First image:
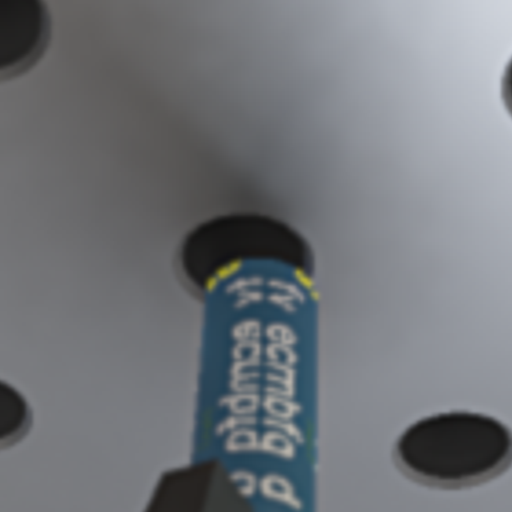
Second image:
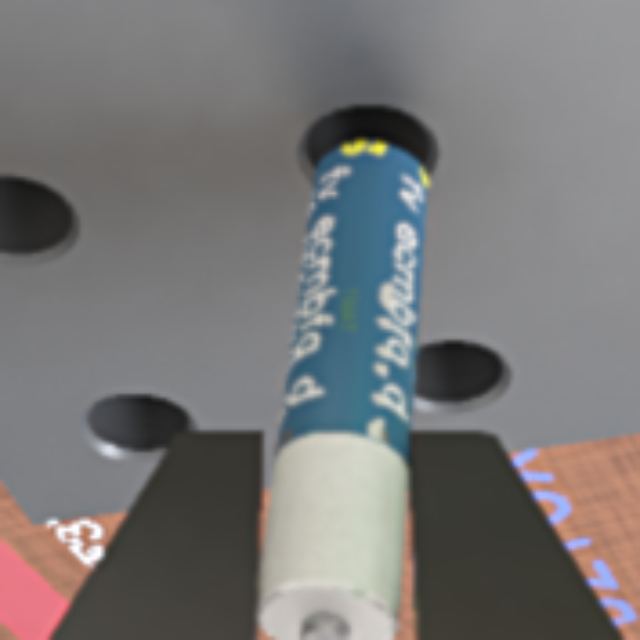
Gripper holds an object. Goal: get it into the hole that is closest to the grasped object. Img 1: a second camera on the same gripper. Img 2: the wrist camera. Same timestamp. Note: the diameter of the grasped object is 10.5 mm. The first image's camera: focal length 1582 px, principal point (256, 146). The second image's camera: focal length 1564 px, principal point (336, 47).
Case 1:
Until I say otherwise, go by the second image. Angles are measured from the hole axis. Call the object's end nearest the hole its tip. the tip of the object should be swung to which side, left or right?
left

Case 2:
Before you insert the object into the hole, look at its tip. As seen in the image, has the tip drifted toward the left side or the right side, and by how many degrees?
The right side, 5 degrees

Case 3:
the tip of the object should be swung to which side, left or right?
left

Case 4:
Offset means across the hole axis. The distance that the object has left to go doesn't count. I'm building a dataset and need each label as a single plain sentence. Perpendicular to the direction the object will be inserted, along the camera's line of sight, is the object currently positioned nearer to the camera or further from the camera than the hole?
It is positioned nearer to the camera.
